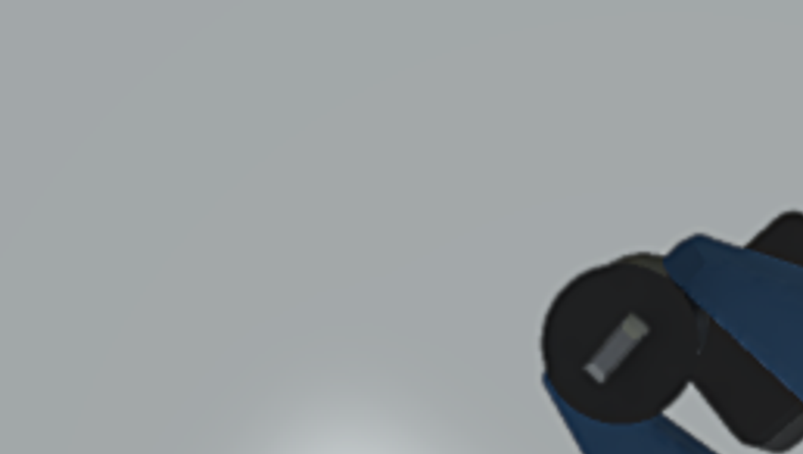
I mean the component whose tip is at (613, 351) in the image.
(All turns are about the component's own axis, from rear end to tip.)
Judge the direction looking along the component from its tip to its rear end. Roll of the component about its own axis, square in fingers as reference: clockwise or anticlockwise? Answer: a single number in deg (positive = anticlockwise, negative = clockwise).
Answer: 7

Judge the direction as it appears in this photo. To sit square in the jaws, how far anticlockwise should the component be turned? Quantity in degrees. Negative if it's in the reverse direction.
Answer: -7
